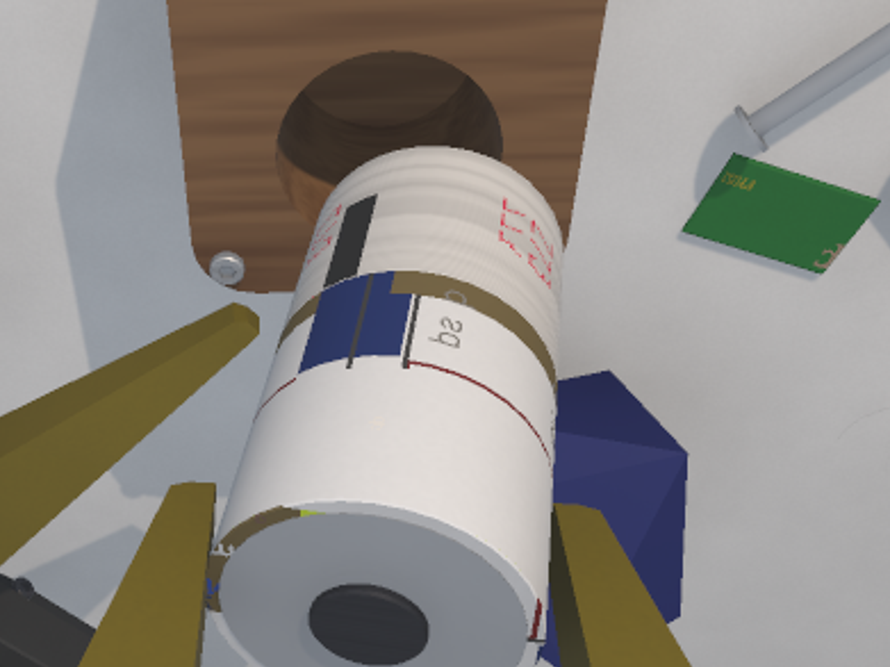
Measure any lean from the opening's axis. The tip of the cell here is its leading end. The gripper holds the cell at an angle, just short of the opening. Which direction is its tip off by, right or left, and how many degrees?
Right, 9.4 degrees
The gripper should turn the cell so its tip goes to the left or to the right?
So the tip goes to the left.
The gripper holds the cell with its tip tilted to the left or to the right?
The tip is tilted to the right.
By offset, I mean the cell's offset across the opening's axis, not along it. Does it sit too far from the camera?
Yes.
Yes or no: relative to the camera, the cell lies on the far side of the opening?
Yes
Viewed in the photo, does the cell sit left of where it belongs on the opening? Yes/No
No
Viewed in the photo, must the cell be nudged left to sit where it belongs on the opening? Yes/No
Yes
